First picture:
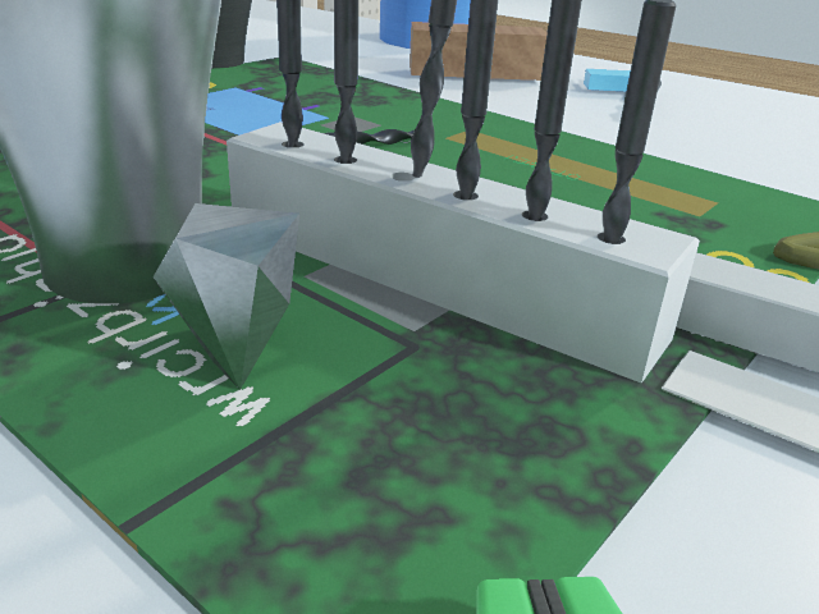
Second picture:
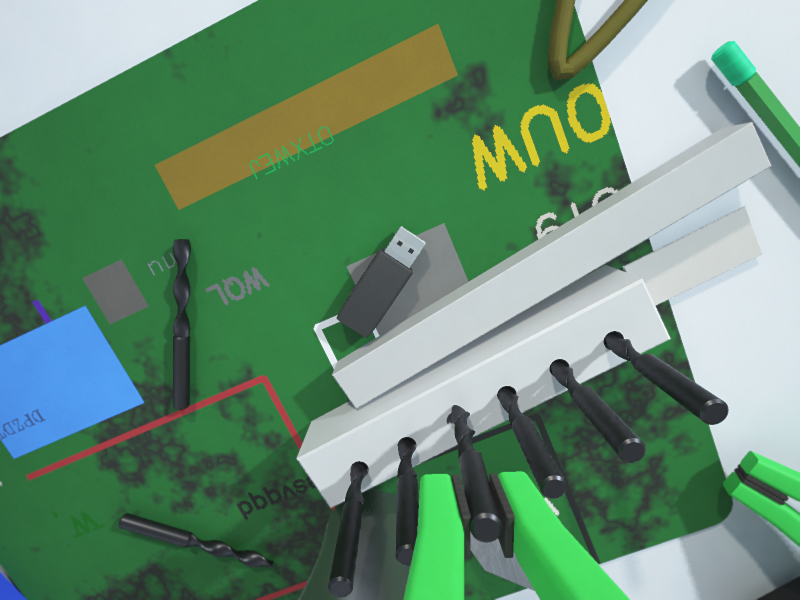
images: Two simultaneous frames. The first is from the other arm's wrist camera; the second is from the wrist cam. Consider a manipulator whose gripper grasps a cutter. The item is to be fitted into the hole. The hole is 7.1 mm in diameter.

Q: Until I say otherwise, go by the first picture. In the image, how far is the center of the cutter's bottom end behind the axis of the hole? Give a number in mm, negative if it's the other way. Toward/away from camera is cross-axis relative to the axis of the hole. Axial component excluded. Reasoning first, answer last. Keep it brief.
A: The first picture: leading end at [417, 174], hole at [403, 176]
The second picture: leading end at [459, 411], hole at [456, 420]
Let g be the gap along the axis, d the offset away from the first picture's camera, and s the offset to the right in the first picture
s ≈ 4.2 mm
In the first picture it looks 0.8 mm out along the axis: 0.93 g + 0.36 d = 0.8
In the second picture it looks 2.1 mm across the axis (right is positive): -0.76 d + 0.65 s = 2.1
Solving: g = 0.5 mm, d = 0.8 mm
Answer: 0.8
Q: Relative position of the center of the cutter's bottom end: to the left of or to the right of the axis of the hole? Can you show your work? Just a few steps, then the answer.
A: Leading end at [417, 174], hole at [403, 176]
Gap along the axis ≈ 0.5 mm
Pushed straight in, it lands at [417, 176]
Its miss has a component of 14.6 px to the right
Scale that way ≈ 3.47 px/mm
Offset = 14.6 / 3.47 = 4.2 mm
Answer: right
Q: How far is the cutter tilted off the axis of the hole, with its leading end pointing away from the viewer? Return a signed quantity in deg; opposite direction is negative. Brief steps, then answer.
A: Leading end at [417, 174]
30 mm back along its center line: [433, 67]
If it were straight, that would be at [423, 68]
The difference has a component of 2.5 px away from the viewer
At about 0.87 px/mm, that's 2.5 / 0.87 = 2.9 mm
Its tail end leans asin(2.9 / 30) = 6° that way, so its leading end points toward the viewer
Answer: -6
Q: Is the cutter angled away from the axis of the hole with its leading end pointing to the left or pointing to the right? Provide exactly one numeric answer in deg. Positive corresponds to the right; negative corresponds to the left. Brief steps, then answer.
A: Leading end at [417, 174]
30 mm back along its center line: [433, 67]
If it were straight, that would be at [423, 68]
The difference has a component of 10.2 px to the right
At about 3.71 px/mm, that's 10.2 / 3.71 = 2.7 mm
Its tail end leans asin(2.7 / 30) = 5° that way, so its leading end points to the left
Answer: -5
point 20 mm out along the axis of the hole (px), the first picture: [406, 107]
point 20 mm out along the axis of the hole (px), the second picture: [462, 449]
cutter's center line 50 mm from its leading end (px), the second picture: [474, 475]
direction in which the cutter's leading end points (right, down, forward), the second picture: [0.07, -0.11, 0.99]
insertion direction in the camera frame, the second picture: [0.02, -0.23, 0.97]
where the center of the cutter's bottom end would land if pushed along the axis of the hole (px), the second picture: [459, 410]
